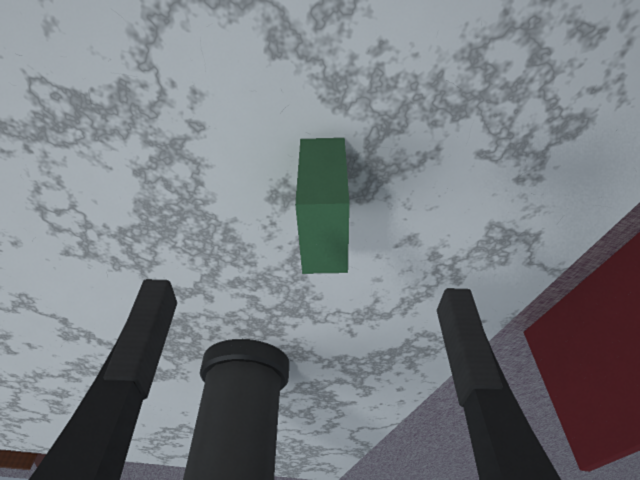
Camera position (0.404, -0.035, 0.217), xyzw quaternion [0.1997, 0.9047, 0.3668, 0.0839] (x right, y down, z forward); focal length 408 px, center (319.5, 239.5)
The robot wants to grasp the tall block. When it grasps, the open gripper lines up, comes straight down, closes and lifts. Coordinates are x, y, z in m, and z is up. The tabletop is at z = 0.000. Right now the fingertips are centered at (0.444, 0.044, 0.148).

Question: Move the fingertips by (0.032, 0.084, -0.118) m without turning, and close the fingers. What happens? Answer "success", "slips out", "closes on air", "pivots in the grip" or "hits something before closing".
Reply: success

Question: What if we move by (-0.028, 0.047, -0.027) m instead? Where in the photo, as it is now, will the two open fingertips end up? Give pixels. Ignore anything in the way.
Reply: (336, 286) and (529, 292)

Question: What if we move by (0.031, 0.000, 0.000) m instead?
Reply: (90, 319) and (336, 325)

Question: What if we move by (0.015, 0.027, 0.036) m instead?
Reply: (160, 474) and (435, 479)

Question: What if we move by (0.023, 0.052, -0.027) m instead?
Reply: (229, 327) and (402, 331)
